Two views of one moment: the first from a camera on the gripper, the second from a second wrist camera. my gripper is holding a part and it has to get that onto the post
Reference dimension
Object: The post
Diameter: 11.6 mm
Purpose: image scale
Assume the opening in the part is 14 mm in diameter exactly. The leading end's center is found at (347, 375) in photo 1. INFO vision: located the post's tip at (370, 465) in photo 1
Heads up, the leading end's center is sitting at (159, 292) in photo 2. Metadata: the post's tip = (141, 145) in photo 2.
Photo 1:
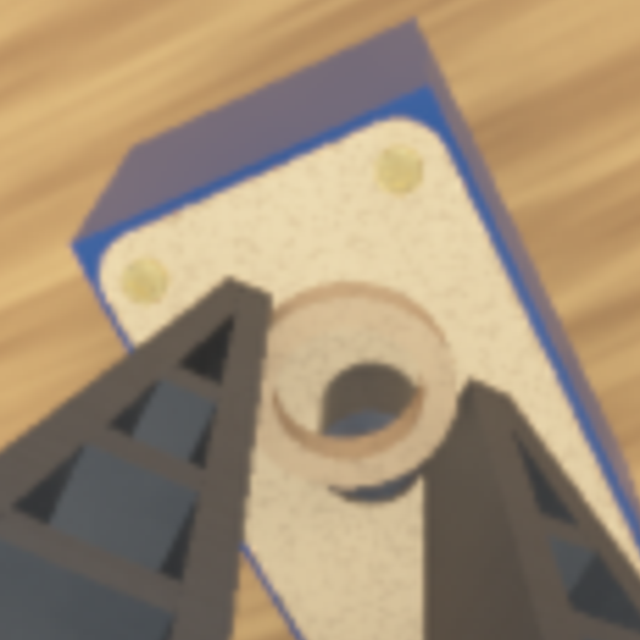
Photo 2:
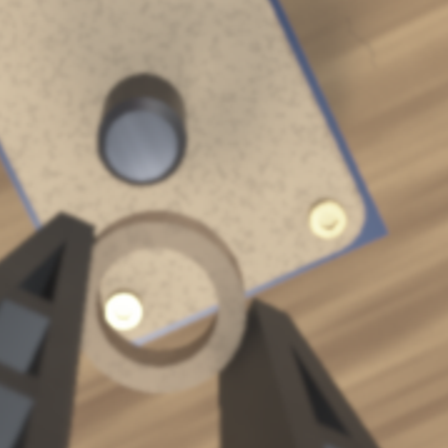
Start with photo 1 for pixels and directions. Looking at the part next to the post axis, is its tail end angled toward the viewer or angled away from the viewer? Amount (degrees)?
away, 2 degrees
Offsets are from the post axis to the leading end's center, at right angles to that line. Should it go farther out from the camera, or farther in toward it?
Farther out from the camera, 14.9 mm.
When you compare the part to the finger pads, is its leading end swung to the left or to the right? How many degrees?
Hard to tell from this view: somewhere between 15 degrees left and 14 degrees right. A closer look or another angle would help.
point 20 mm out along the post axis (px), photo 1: (370, 563)
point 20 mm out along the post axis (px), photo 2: (136, 201)
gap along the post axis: 9.4 mm
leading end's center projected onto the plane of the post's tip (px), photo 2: (160, 260)
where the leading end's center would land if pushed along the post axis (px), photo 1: (348, 338)
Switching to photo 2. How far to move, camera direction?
14.8 mm toward the camera.
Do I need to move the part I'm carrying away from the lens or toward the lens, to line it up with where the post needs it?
I need to move it toward the lens.
